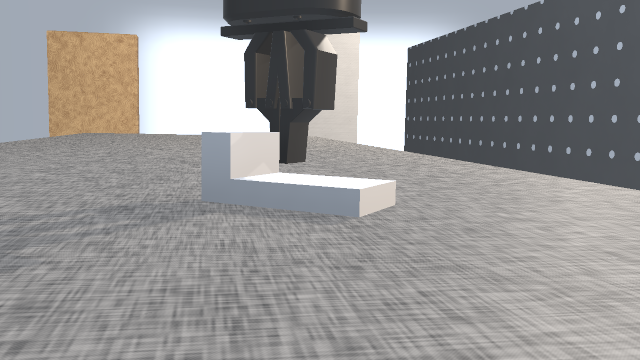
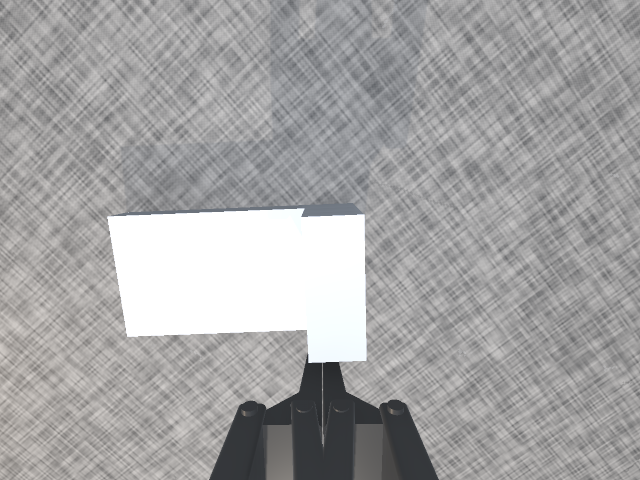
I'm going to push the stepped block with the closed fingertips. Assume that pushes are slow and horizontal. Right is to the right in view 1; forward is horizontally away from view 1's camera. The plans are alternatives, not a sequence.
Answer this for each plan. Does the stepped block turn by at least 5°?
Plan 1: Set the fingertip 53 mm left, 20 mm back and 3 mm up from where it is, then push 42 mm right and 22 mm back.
No.
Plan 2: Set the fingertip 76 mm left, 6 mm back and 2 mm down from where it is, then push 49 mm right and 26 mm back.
No.
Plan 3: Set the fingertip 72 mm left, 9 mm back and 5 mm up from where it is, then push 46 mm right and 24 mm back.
No.
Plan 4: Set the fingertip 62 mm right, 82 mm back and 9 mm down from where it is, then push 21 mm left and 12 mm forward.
No.
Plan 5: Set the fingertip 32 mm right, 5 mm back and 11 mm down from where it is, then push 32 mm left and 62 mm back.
Yes.
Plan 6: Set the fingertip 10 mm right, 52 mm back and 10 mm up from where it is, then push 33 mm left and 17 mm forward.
No.
